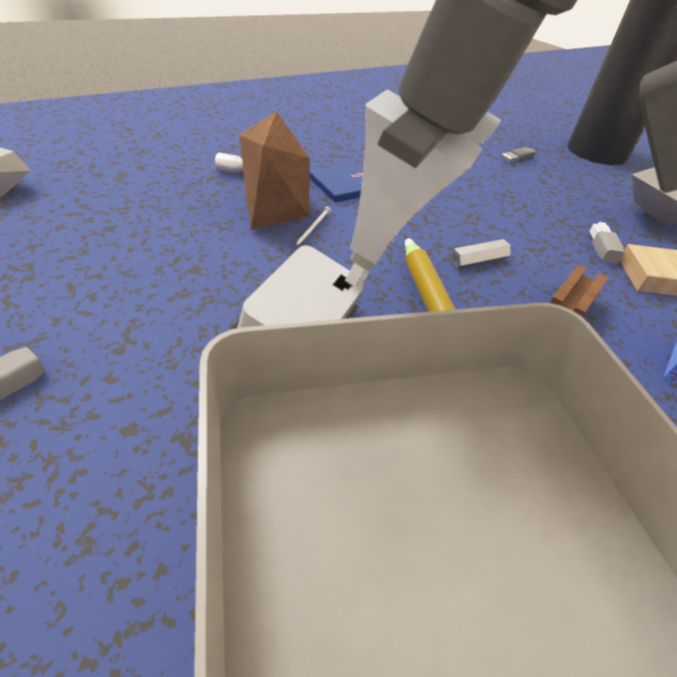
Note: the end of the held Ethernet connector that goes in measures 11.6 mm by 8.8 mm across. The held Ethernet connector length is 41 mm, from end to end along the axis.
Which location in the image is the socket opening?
(341, 282)

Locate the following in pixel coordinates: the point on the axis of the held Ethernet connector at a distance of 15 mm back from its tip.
(363, 259)

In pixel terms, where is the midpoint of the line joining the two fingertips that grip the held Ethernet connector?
(370, 247)

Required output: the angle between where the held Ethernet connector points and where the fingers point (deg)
2°

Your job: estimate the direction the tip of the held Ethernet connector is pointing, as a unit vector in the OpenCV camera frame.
[-0.35, 0.60, 0.72]

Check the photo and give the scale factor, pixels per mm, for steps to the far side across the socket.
1.2

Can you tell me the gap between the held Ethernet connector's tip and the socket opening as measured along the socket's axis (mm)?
0.4 mm

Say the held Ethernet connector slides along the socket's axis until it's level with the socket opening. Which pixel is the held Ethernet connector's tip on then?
(353, 279)

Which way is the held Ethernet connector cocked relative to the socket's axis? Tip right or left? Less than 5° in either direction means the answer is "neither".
neither

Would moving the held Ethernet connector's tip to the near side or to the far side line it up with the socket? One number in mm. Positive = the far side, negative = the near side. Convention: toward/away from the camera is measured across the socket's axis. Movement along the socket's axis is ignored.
-7.3

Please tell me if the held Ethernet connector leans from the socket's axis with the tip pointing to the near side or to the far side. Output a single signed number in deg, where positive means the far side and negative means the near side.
-2

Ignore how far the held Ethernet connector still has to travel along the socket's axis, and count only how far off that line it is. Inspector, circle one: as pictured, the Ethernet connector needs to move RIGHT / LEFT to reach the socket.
Left
